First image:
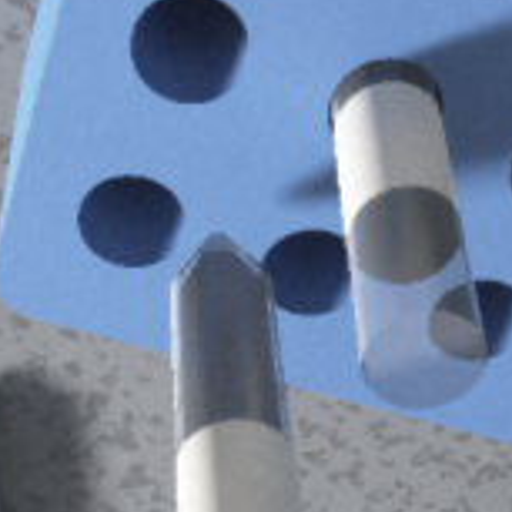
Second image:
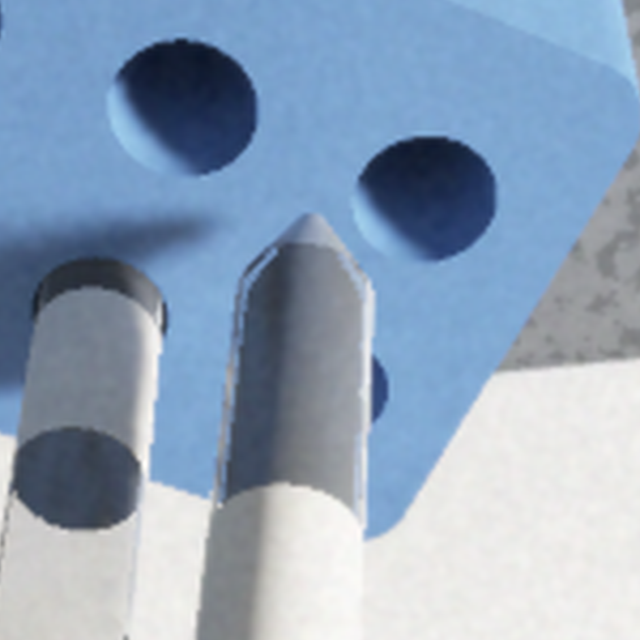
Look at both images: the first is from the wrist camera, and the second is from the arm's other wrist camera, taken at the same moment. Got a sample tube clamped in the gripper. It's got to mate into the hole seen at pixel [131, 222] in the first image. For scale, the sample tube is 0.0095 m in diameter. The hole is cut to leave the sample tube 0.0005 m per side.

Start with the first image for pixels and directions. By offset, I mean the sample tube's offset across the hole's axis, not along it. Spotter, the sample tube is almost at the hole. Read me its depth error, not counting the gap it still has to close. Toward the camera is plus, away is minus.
+0.7 mm
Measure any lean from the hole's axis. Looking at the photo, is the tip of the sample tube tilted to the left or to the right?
To the left.
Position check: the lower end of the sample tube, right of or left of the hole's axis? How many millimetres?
8.3 mm right
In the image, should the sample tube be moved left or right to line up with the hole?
Left
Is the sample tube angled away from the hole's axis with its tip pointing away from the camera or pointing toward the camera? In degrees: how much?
2.1° away
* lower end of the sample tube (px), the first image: (217, 242)
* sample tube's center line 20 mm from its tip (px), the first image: (228, 371)
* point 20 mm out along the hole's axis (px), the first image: (124, 354)
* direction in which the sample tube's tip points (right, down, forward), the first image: [-0.07, -0.74, 0.67]
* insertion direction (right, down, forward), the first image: [-0.02, -0.76, 0.65]
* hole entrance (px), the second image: (425, 201)
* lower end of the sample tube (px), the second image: (310, 226)
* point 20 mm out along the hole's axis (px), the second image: (435, 371)
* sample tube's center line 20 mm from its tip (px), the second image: (295, 410)
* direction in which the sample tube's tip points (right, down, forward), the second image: [0.07, -0.78, 0.62]
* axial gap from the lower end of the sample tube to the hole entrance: 3.7 mm
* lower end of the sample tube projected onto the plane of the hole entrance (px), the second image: (310, 197)
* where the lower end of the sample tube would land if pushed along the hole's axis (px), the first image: (217, 220)
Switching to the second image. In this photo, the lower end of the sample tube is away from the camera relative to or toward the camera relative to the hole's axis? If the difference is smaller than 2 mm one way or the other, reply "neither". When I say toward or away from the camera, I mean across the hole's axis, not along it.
neither
